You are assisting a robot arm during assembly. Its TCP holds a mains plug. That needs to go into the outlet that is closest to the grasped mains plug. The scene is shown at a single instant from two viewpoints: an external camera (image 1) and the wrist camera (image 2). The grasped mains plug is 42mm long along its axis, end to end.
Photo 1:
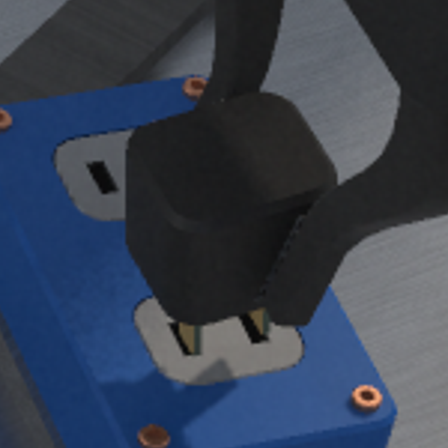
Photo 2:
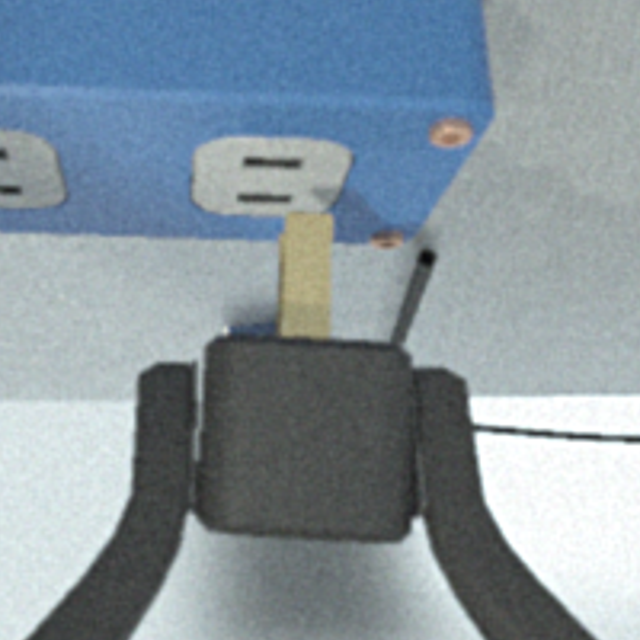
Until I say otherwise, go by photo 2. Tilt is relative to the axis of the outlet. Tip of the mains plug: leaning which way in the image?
Right

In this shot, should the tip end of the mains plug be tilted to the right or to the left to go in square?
It should be tilted to the left.

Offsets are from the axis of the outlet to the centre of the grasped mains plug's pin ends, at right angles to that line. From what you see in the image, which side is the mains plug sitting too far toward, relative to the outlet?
The right

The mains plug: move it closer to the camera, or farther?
Closer

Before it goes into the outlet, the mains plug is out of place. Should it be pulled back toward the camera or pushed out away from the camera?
Pulled back

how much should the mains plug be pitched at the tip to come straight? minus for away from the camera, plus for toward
-8°

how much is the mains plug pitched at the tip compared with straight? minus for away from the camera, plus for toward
+8°

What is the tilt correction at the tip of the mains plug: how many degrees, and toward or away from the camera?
8° away from the camera
